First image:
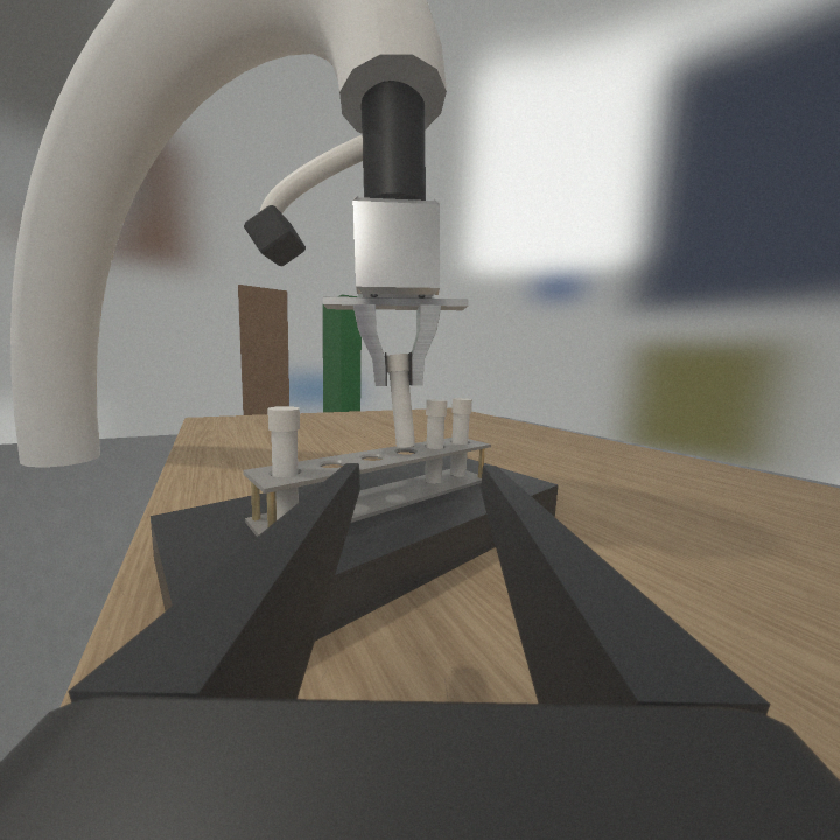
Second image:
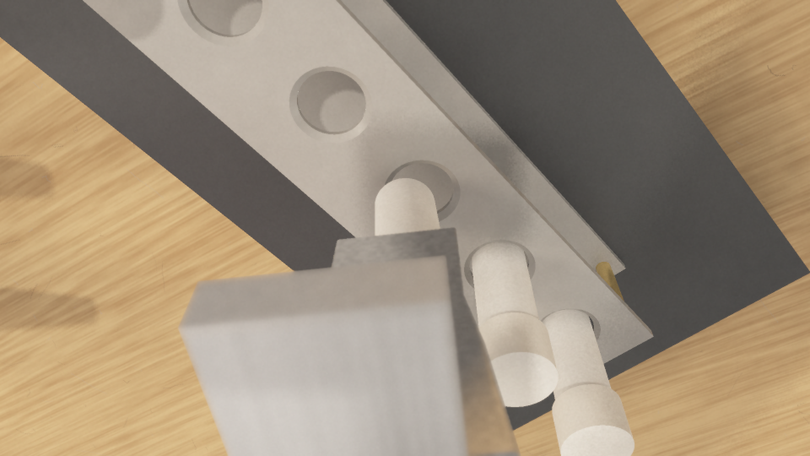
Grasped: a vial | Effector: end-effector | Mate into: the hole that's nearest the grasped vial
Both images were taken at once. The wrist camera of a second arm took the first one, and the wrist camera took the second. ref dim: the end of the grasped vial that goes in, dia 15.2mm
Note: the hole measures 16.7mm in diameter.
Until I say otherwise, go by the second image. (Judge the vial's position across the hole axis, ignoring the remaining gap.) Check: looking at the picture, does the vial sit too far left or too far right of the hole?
Too far left
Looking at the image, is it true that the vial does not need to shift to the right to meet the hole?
No
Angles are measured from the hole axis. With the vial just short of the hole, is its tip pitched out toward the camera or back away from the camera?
Back away from the camera
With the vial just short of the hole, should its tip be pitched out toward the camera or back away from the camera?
Out toward the camera
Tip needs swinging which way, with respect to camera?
Toward the camera.
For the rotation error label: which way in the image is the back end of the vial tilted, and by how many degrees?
Right, 3°
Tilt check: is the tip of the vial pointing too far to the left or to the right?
left
